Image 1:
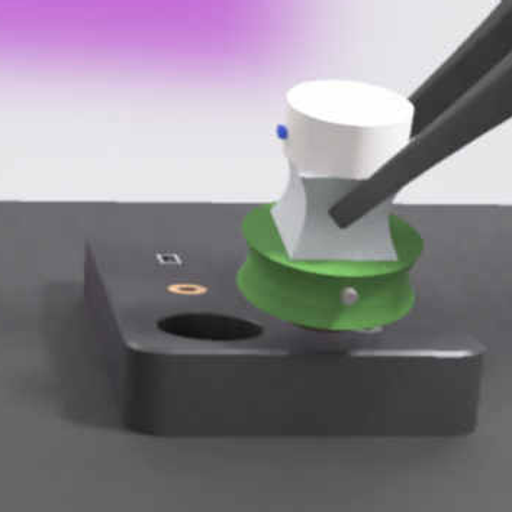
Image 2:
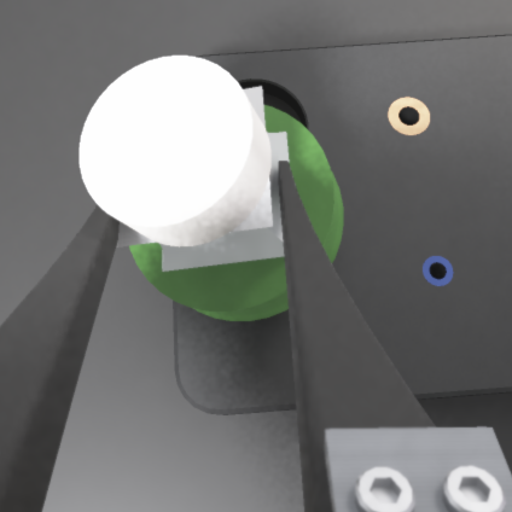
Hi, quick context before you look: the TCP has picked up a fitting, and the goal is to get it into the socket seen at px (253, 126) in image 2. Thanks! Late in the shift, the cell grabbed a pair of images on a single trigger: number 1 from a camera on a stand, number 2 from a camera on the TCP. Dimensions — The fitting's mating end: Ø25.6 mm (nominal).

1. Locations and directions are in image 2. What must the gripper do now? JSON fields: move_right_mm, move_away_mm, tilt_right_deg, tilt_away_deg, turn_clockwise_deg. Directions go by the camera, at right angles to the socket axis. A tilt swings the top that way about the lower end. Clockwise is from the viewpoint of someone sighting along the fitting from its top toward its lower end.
{"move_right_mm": 0.9, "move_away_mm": 30.1, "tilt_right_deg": 14, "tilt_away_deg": 0, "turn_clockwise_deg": 0}
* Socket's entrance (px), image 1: [210, 326]
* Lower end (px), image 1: [322, 310]
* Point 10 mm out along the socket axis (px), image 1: [212, 290]
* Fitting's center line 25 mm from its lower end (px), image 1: [333, 227]
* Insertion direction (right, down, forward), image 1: [-0.05, 0.96, 0.27]
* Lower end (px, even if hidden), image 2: [251, 227]
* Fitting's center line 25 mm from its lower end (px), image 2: [222, 197]
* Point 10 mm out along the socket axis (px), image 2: [253, 111]
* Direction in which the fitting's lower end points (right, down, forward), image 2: [0.26, 0.38, 0.89]
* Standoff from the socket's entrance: 5 mm
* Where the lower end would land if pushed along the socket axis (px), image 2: [252, 232]
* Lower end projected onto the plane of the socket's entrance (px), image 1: [320, 330]

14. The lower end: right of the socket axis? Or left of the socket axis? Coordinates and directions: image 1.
Right

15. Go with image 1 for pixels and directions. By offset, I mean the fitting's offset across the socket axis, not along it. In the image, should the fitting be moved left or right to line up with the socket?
Left
